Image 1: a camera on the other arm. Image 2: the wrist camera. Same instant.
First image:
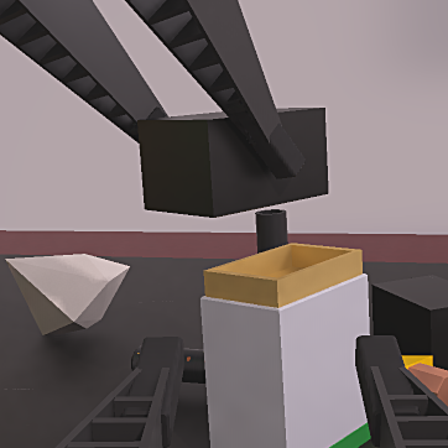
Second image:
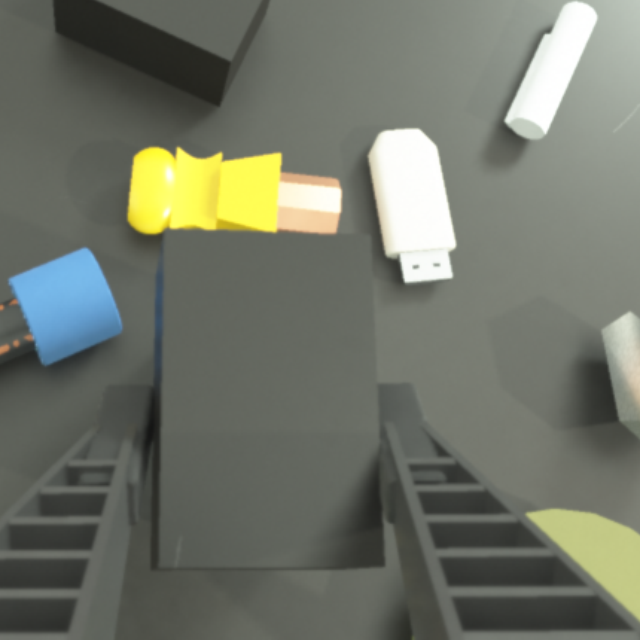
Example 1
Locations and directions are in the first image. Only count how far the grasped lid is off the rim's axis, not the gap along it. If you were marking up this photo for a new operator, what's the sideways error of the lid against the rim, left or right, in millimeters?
Left, 14.9 mm
